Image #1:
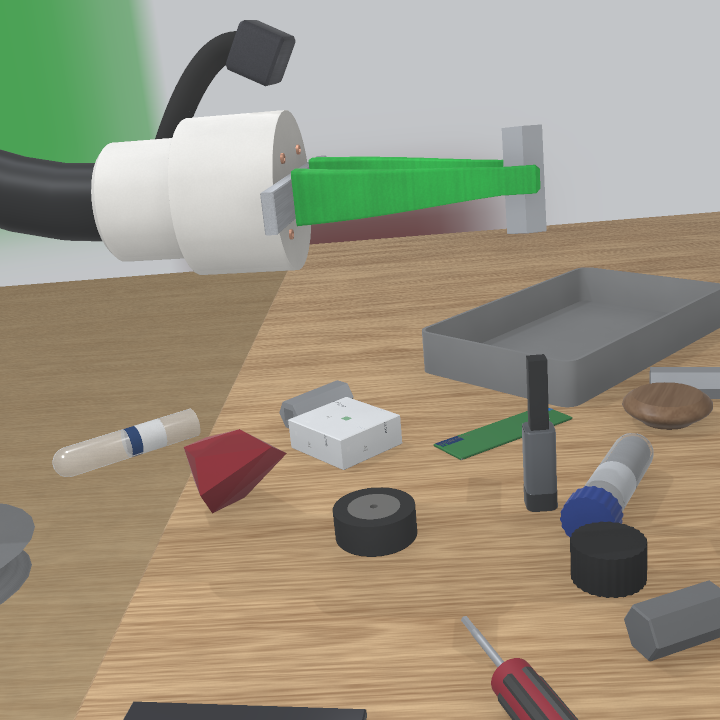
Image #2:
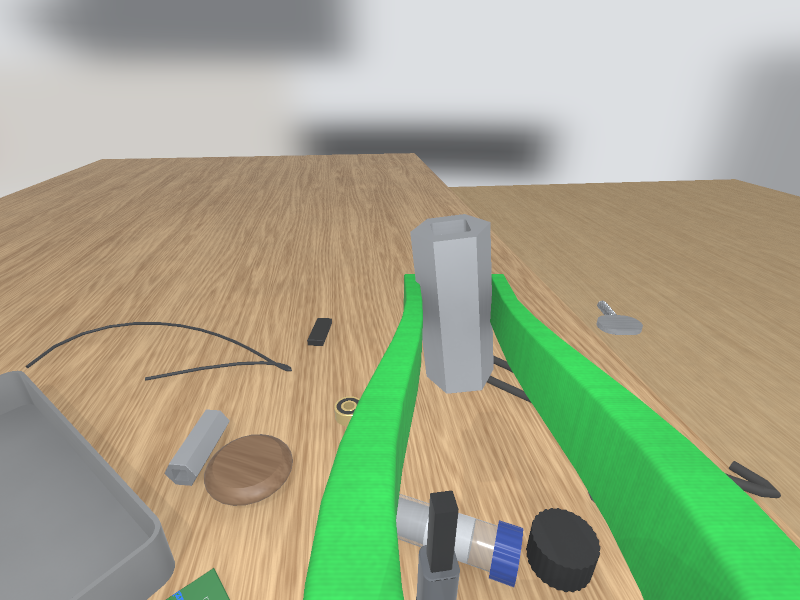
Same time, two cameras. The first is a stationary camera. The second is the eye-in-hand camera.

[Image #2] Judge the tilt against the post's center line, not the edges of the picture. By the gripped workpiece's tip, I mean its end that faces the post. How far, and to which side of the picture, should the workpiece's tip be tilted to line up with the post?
7.1° to the left

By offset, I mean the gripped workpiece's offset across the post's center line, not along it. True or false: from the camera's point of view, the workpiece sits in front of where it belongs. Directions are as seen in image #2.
True

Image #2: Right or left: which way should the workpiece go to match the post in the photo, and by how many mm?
Left, 1.5 mm

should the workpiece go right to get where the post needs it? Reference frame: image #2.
no

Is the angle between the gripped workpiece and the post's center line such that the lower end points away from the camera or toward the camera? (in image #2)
Away

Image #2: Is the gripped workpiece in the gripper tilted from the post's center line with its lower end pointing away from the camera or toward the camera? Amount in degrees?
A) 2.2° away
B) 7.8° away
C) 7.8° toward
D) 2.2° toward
A

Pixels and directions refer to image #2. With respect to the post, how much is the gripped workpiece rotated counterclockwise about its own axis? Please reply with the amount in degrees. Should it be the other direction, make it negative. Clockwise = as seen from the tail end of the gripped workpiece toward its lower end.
-8.2

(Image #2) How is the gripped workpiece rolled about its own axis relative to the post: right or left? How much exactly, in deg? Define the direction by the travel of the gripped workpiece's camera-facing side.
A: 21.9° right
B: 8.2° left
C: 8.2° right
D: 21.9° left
B
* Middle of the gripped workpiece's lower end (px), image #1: x=526, y=231
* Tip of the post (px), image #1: x=536, y=357
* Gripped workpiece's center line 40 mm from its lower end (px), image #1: x=522, y=147
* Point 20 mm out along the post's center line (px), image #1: x=535, y=319
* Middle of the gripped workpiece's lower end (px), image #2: x=459, y=373
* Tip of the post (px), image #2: x=444, y=501
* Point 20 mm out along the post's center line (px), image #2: x=447, y=465
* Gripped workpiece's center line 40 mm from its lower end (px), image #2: x=452, y=259
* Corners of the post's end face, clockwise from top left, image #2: x=429, y=493, x=452, y=490, x=459, y=510, x=435, y=514
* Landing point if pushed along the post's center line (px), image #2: x=447, y=508
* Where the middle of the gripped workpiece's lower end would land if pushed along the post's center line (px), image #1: x=530, y=358

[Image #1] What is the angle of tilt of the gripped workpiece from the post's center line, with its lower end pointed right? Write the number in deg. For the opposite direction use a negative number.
0.9

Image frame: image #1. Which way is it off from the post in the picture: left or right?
Left
